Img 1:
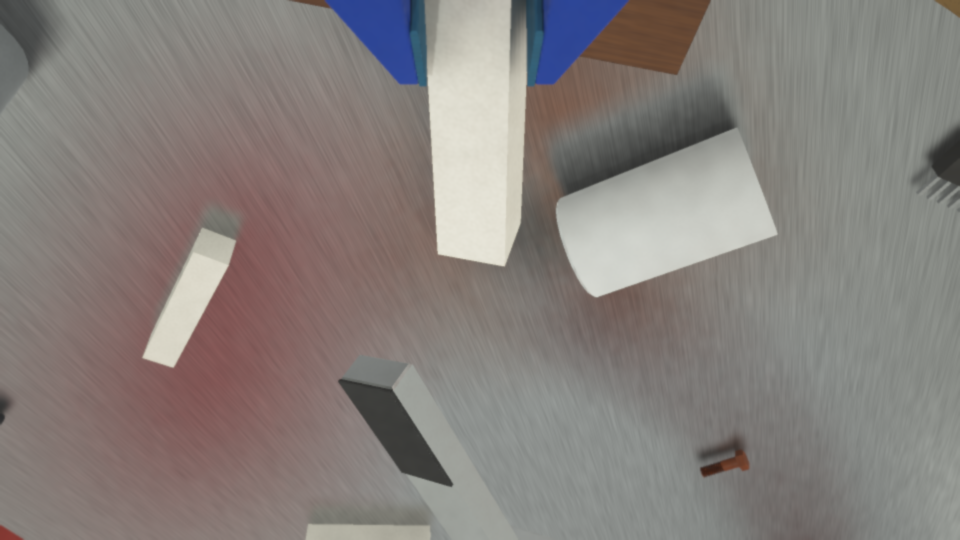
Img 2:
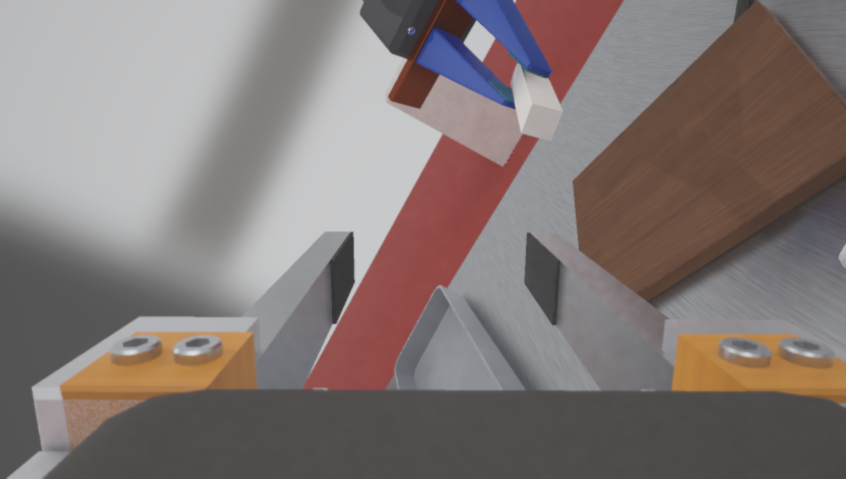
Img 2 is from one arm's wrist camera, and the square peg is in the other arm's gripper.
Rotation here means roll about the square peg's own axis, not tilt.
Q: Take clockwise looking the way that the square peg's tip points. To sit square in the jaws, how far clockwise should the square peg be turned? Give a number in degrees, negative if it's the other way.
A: -16
